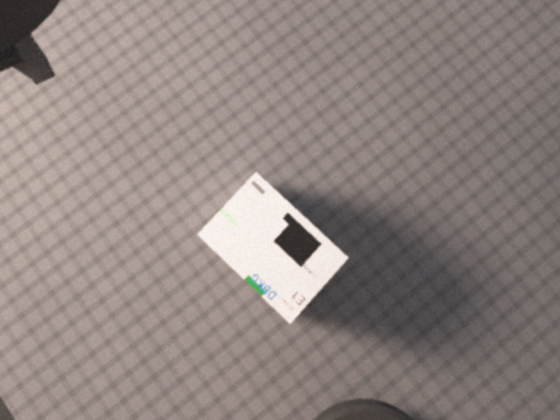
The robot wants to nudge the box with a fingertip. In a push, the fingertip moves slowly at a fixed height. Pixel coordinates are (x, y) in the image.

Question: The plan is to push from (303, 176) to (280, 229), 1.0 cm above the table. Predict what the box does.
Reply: It slides along with almost no turn.
